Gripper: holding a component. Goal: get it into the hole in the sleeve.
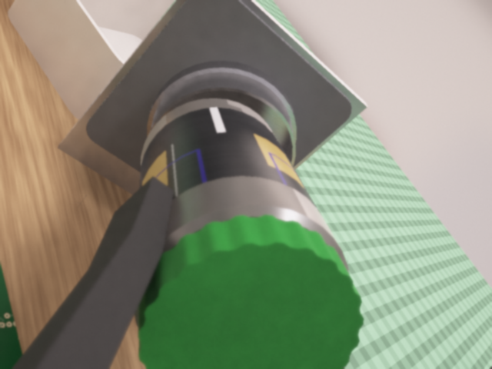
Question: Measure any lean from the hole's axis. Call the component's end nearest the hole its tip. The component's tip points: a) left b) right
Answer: a

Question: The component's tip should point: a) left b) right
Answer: b

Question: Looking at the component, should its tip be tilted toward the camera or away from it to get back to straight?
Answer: toward

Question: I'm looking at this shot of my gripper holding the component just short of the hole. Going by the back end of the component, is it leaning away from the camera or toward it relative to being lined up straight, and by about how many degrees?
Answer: Toward the camera, 10°

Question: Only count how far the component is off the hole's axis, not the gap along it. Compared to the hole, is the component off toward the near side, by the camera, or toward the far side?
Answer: Toward the near side, 5.4 mm.

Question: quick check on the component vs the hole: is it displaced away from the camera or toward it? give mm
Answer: toward the camera, 5.4 mm

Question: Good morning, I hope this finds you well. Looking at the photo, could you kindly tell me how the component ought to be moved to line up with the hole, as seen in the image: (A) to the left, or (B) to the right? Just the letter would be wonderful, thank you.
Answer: B
